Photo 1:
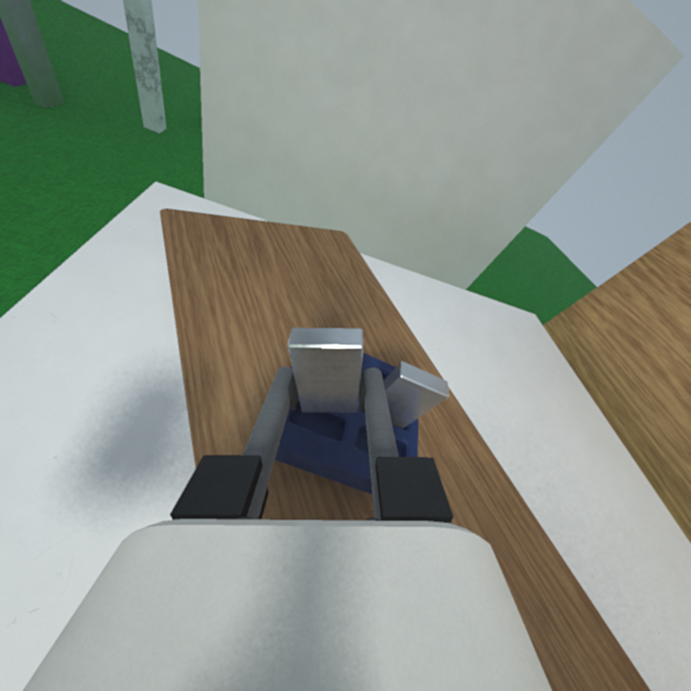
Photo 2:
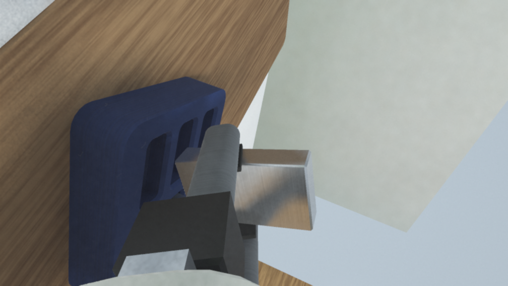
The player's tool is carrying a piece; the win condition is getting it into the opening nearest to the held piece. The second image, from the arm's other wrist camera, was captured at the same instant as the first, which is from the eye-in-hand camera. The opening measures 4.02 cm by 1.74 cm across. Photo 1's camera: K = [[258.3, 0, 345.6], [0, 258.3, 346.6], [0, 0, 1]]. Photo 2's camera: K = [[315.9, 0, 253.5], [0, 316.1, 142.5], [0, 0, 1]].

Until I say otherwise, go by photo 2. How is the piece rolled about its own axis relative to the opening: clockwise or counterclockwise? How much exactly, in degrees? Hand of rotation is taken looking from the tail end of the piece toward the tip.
12° counterclockwise
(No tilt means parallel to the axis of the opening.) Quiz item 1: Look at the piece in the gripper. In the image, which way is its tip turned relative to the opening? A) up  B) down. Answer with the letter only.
B
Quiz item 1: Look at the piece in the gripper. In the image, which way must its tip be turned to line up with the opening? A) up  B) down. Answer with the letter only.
A
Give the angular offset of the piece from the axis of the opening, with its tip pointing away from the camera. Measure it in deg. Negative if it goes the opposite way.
13
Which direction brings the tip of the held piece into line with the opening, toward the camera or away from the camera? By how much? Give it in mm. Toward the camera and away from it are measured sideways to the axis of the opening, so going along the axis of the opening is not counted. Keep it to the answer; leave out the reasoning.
4.5 mm toward
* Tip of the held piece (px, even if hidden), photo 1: (330, 403)
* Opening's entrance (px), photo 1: (319, 419)
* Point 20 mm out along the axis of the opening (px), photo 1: (328, 407)
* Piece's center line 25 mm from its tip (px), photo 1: (328, 381)
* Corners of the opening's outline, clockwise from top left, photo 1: (296, 398), (347, 418), (342, 441), (288, 420)
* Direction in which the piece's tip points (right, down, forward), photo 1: [-0.01, 0.68, 0.73]
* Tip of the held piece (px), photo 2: (189, 183)
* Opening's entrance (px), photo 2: (155, 173)
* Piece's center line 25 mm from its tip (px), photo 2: (234, 186)
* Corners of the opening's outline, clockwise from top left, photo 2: (149, 144), (170, 133), (160, 196), (140, 213)
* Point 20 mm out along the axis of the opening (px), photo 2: (189, 188)
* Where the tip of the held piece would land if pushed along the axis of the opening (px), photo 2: (161, 171)
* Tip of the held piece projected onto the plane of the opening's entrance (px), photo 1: (322, 414)
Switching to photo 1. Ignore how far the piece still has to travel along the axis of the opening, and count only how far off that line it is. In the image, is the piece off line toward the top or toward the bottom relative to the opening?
Toward the top
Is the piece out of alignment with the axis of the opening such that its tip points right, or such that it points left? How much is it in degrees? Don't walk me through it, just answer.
21° right
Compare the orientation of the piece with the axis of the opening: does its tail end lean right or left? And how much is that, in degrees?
21° left
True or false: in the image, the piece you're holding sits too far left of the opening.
False
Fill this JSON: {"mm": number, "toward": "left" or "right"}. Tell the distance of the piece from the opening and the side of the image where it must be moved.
{"mm": 2.1, "toward": "left"}
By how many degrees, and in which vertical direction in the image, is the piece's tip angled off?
4° down
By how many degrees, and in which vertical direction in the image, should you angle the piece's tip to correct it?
4° up
